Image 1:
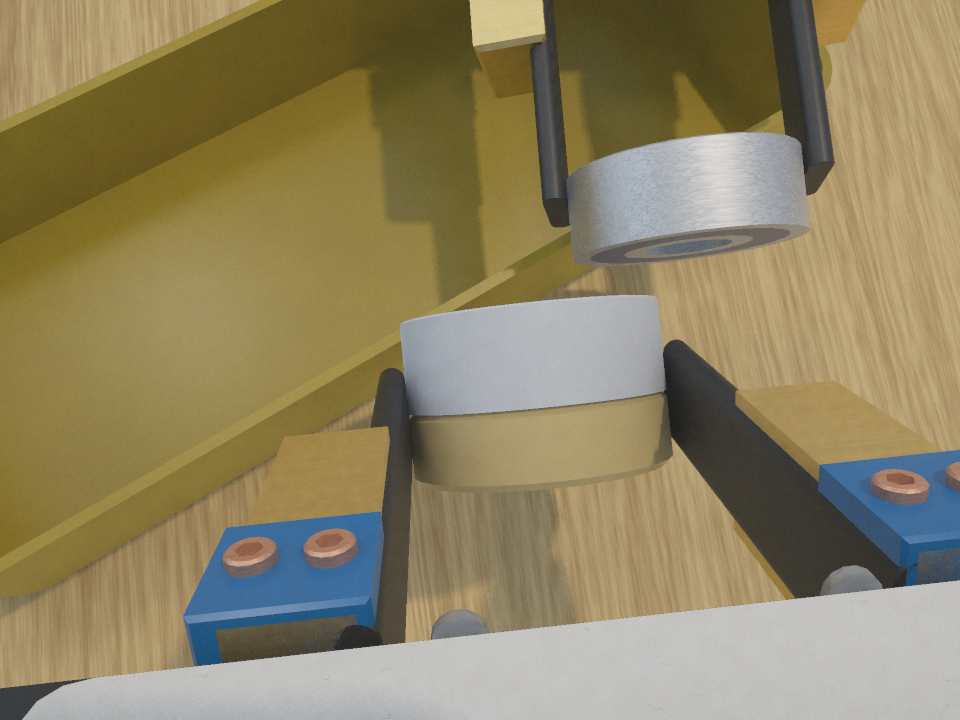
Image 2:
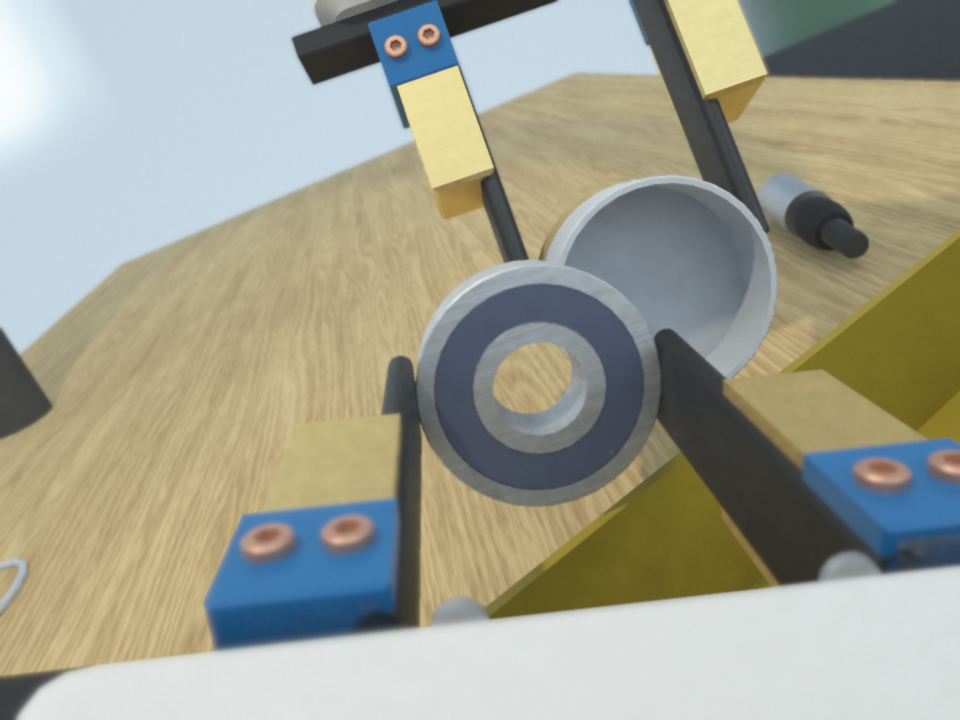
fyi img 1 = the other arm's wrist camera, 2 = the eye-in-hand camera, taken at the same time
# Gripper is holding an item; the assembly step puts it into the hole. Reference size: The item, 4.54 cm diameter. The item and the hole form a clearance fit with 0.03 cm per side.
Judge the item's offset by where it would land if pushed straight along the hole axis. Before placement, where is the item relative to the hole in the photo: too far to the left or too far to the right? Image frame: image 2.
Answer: It's too far to the left.
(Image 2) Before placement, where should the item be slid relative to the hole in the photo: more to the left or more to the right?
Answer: It should be slid more to the right.
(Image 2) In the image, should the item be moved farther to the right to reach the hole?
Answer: Yes
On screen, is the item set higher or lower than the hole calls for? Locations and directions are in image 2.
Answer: lower
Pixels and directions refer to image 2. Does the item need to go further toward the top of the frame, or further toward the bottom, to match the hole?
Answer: Further toward the top
